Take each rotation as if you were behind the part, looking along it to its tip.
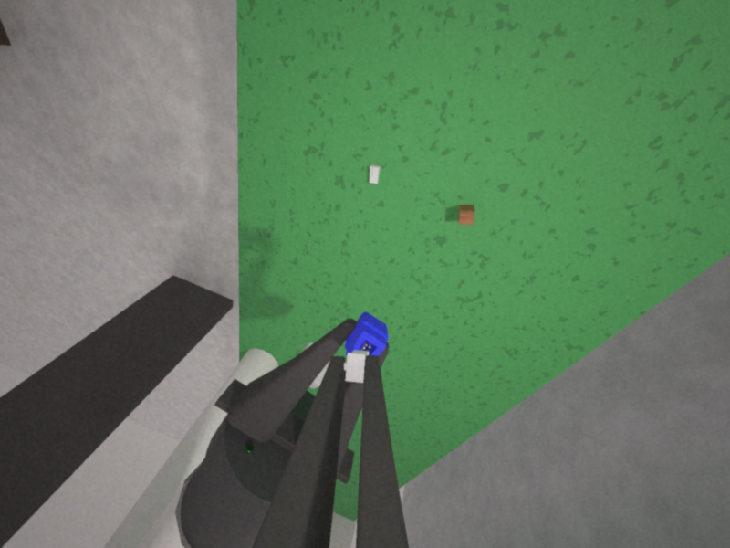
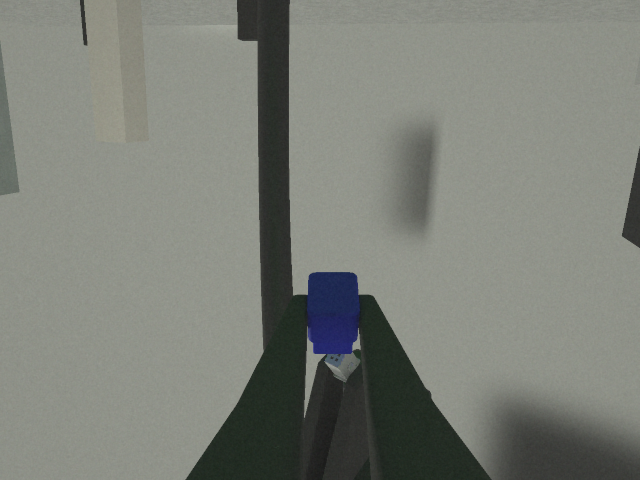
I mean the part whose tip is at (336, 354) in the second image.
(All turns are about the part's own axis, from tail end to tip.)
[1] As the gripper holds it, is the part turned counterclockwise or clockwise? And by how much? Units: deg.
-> 6 degrees clockwise
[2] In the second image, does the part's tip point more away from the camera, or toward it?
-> toward
